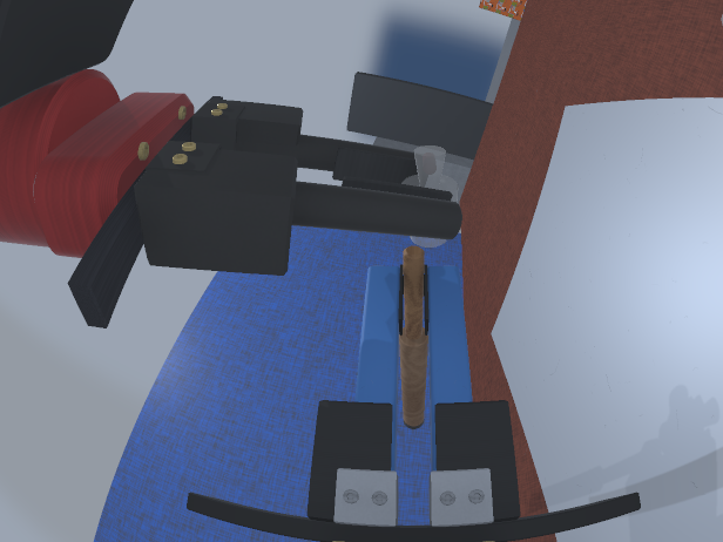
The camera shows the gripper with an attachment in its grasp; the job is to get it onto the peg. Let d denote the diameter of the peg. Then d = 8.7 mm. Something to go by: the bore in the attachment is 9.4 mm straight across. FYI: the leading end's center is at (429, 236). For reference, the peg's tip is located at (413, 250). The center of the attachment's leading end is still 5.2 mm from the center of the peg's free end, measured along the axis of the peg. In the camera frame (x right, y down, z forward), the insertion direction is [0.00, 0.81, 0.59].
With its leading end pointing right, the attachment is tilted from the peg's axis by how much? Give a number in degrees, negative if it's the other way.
1
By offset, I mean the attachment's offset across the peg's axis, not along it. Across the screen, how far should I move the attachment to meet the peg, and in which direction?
6 mm to the left
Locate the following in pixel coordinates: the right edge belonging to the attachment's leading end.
(447, 236)
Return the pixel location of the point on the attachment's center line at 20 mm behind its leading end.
(429, 192)
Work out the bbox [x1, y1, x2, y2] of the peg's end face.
[406, 245, 421, 254]
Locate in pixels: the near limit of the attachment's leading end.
(429, 248)
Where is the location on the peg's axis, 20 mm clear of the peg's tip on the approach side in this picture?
(413, 206)
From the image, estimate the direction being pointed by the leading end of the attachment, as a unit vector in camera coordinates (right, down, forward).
[0.01, 0.80, 0.60]
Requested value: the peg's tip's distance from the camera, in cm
13.8 cm
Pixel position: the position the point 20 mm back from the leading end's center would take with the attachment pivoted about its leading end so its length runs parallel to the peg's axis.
(430, 191)
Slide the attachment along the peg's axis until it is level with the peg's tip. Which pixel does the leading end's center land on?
(428, 247)
